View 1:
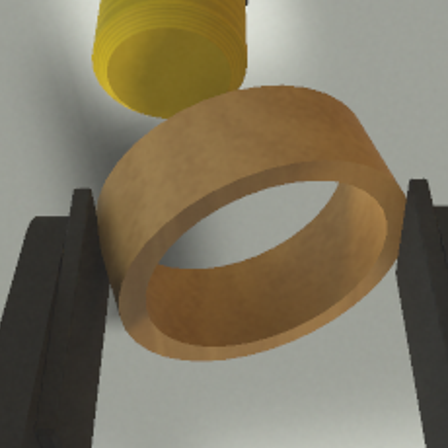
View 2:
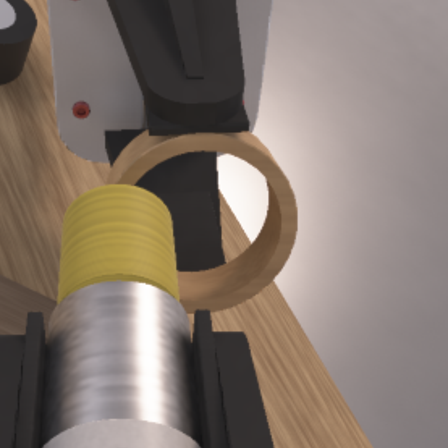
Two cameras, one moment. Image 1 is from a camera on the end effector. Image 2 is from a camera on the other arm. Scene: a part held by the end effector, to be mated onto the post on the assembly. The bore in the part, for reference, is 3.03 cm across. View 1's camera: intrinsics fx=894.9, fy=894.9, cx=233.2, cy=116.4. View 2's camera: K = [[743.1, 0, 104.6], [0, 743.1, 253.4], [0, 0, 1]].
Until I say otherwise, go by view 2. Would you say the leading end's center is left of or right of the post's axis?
Right

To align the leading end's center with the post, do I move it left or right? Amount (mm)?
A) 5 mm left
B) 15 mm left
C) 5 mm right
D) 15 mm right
B

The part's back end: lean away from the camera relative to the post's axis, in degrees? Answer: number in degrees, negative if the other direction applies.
18

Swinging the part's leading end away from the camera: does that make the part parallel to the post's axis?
Yes

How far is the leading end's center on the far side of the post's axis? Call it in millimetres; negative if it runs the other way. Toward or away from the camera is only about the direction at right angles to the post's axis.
9

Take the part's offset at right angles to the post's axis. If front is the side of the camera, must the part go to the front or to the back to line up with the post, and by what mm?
To the front, 9 mm.
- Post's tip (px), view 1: (169,75)
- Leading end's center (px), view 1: (235,192)
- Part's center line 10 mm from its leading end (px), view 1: (262,253)
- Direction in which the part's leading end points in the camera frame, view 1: [-0.32, -0.67, 0.67]
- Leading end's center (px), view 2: (199,229)
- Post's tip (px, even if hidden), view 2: (117,220)
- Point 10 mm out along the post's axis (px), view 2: (116,185)
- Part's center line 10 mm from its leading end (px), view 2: (194,209)
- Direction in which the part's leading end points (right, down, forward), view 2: [-0.01, 0.42, -0.91]
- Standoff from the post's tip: 6 mm
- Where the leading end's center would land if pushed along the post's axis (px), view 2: (202,250)
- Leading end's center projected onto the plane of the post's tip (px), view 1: (234,159)
